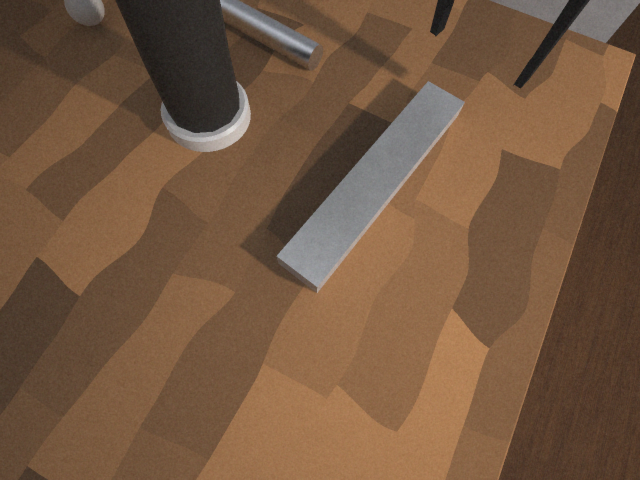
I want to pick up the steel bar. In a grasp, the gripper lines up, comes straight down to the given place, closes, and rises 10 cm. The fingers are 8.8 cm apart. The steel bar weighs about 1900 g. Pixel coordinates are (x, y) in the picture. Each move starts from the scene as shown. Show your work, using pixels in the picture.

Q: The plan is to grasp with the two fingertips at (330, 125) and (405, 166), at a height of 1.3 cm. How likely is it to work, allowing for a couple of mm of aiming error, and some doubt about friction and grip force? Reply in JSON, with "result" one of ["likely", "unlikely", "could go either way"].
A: Way in: a finger hits the steel bar at (411, 157).
Answer: {"result": "unlikely"}

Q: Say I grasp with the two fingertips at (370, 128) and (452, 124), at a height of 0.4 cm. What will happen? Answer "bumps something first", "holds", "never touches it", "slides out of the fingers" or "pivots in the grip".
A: Way in: a finger hits the steel bar at (458, 110).
Answer: bumps something first
